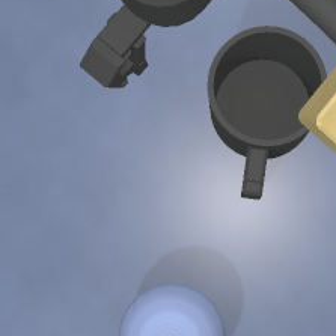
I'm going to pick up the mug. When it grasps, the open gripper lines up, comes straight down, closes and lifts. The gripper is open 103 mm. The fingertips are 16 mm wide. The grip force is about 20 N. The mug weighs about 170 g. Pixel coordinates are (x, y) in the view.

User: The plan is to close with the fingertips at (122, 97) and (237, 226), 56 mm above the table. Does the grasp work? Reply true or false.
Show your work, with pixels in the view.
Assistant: Way in: clear.
Between the pads: nothing. They close 6 mm to the side of it.
Answer: false
